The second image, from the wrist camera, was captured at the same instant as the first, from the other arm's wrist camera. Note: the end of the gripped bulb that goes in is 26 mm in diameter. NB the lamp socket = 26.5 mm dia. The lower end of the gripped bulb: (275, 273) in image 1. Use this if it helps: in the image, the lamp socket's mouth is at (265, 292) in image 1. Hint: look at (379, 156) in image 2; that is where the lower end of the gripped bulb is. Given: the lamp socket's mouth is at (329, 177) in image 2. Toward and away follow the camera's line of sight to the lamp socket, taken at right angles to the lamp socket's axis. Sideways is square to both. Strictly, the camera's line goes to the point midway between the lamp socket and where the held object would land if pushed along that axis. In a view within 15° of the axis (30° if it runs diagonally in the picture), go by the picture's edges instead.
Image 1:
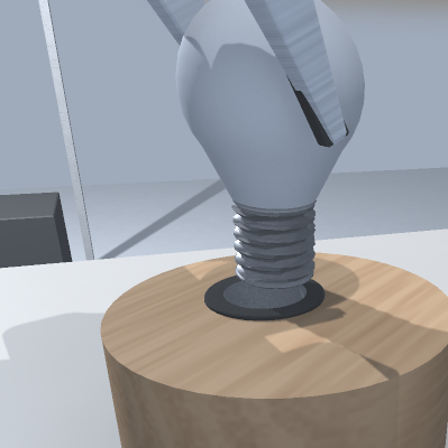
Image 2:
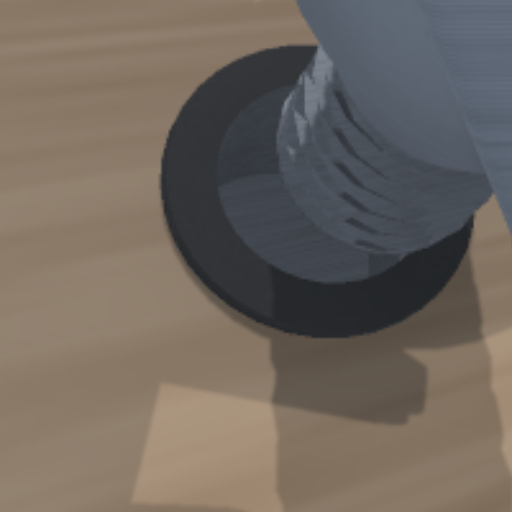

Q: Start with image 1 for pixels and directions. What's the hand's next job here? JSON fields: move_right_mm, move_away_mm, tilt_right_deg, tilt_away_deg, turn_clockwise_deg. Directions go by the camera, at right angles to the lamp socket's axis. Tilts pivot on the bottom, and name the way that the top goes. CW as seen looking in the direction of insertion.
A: {"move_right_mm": -3.5, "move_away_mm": -3.3, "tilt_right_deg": -1, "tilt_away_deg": 3, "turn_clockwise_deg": 0}
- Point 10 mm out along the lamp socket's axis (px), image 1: (263, 262)
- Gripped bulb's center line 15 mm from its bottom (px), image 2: (421, 100)
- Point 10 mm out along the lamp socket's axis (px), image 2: (353, 138)
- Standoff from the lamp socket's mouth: 5 mm
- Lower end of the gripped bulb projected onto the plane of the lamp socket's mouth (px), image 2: (367, 174)
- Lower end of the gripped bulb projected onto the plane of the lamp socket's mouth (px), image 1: (276, 287)
